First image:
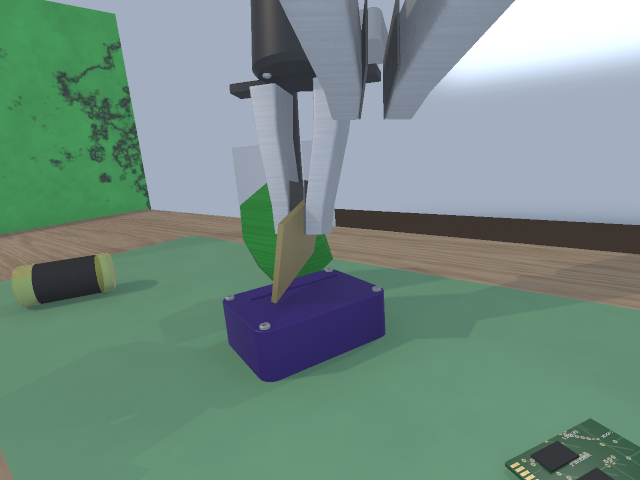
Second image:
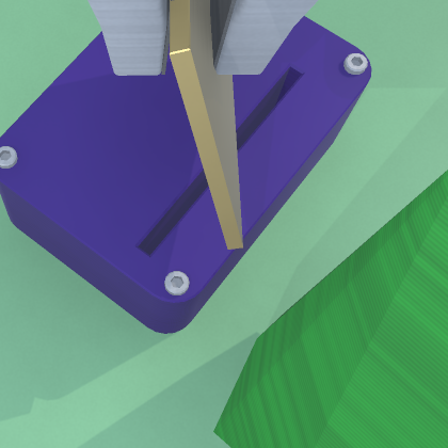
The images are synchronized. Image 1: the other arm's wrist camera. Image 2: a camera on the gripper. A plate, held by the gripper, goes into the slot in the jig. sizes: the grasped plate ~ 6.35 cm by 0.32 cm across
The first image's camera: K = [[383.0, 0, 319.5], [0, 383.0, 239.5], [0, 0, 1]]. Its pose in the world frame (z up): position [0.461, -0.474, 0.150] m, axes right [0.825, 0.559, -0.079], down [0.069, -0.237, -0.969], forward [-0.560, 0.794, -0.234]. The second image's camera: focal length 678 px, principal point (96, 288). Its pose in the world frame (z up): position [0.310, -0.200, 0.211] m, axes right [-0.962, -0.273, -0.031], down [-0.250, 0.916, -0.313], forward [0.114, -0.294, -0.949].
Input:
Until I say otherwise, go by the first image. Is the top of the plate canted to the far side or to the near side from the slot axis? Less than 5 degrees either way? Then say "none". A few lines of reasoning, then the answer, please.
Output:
If it were straight, the plate would be seen about 72° from end-on
It's seen about 53° from end-on
Its top leans 72 - 53 = 19° to the near side, so its bottom points to the far side
=> Near side
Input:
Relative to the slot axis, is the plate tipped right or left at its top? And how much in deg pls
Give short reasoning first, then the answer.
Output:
Bottom at (294, 274)
50 mm back along its center line: (303, 207)
If it were straight, that would be at (287, 199)
The difference has a component of 14.6 px right
At about 1.64 px/mm, that's 14.6 / 1.64 = 8.9 mm
Its top leans asin(8.9 / 50) = 10° that way, so its bottom points left
=> Right, 10 degrees
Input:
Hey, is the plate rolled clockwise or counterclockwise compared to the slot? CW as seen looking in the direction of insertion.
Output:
Counterclockwise
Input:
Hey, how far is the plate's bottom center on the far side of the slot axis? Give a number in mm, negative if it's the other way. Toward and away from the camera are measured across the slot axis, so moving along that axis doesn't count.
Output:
0.0
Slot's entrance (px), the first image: (296, 286)
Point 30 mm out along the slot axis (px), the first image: (291, 242)
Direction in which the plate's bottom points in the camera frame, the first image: [-0.13, 0.85, 0.52]
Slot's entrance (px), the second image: (223, 155)
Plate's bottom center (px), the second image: (229, 137)
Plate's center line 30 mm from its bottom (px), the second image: (204, 35)
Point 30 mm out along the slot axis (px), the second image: (245, 82)
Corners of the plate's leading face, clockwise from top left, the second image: (218, 47), (230, 44), (243, 248), (228, 250)
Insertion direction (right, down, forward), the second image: [0.03, 0.31, 0.95]
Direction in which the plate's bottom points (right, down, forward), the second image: [0.32, 0.50, 0.80]
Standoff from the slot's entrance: 8.4 mm
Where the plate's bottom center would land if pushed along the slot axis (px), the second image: (224, 155)
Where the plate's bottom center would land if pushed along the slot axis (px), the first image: (295, 286)
